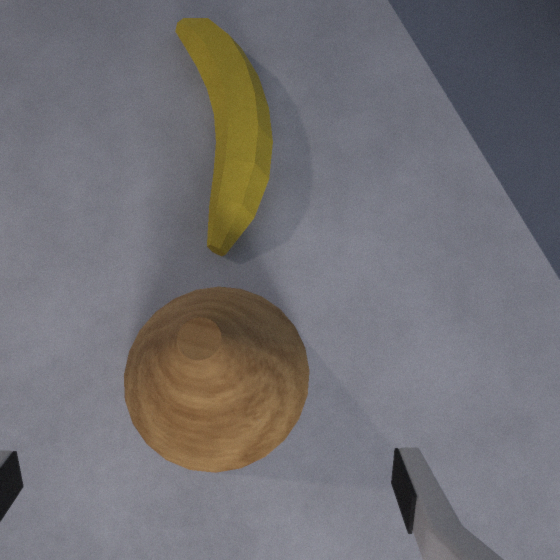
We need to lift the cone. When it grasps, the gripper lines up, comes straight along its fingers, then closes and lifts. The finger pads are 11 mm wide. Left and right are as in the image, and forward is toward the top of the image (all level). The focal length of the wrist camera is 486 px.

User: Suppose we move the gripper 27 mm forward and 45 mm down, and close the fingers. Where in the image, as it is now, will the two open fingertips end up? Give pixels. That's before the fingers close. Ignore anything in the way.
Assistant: [93, 389] and [358, 388]

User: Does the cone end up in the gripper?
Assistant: No
